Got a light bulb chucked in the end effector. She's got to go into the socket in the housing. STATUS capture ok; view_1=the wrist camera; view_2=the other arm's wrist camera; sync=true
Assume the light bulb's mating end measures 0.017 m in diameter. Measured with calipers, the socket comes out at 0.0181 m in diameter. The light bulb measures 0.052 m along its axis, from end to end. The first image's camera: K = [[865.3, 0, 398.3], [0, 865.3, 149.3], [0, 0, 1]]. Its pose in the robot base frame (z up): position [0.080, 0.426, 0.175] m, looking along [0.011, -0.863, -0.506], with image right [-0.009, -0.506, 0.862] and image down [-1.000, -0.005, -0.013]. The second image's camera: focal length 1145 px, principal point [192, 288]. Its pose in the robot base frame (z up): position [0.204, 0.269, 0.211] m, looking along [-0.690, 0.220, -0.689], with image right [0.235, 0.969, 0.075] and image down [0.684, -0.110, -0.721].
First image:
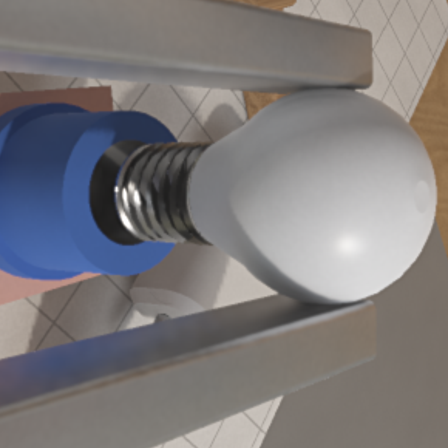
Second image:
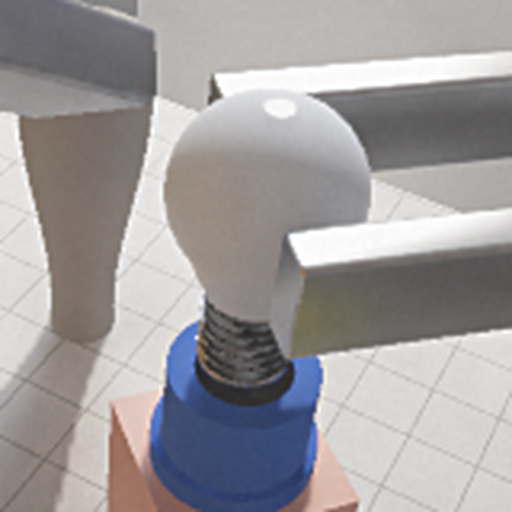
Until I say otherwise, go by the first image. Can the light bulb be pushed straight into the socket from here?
Not yet. Move the light bulb 0.9 mm toward the camera. Then push it straight in.
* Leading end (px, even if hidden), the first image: [150, 192]
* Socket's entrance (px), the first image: [131, 192]
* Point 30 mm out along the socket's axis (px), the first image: [270, 194]
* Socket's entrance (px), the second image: [244, 367]
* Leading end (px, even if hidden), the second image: [242, 354]
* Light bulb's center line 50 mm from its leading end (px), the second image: [277, 121]
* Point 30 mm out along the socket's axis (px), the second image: [264, 241]
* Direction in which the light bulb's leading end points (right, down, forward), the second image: [-0.07, 0.72, 0.69]
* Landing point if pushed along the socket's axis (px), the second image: [240, 368]
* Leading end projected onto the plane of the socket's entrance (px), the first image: [135, 191]
